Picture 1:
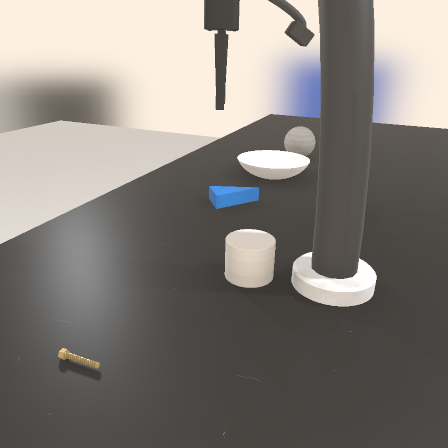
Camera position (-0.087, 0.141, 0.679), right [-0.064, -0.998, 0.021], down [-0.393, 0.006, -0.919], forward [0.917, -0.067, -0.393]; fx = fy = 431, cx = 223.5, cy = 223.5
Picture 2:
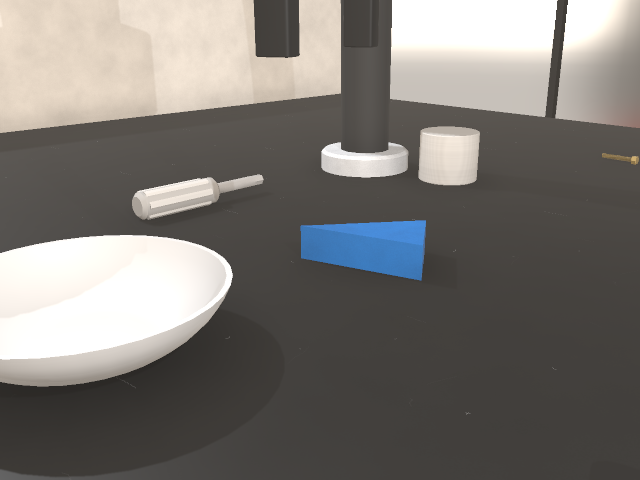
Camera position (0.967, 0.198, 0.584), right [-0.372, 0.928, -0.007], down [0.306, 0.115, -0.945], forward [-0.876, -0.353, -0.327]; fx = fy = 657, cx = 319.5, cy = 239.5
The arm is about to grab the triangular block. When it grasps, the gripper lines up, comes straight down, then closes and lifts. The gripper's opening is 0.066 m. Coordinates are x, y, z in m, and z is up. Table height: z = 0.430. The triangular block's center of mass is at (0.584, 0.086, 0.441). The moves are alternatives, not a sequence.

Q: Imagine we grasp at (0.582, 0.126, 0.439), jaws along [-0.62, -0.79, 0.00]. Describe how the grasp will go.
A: A finger hits the triangular block on the way in.

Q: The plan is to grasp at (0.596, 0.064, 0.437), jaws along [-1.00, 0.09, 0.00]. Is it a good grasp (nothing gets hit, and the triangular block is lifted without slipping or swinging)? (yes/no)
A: yes

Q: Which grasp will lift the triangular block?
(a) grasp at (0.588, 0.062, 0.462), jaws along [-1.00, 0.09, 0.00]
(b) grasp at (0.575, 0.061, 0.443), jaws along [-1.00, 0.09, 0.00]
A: (b)

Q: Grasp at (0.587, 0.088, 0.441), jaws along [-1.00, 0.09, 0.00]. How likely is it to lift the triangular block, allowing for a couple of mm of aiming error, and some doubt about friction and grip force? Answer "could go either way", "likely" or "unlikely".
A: likely

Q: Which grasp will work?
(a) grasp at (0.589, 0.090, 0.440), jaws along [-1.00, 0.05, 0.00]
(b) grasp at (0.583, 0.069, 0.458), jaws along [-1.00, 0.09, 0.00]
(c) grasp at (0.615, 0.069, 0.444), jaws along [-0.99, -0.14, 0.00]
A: (a)
